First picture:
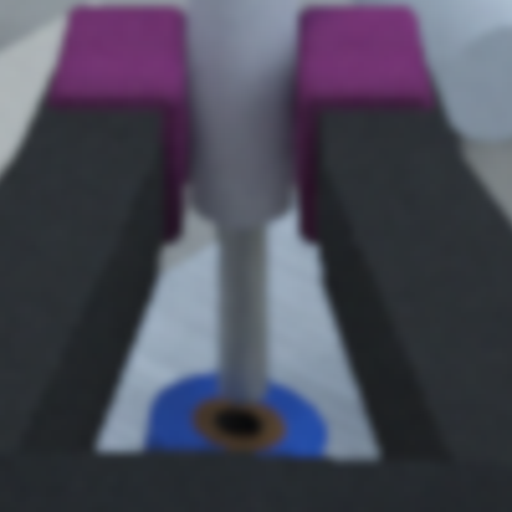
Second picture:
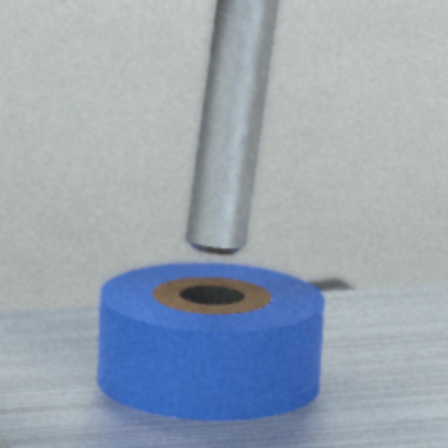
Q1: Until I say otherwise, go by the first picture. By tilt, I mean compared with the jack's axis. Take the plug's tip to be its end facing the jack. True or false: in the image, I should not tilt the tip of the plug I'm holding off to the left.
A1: False
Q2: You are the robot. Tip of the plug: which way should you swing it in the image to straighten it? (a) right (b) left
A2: b
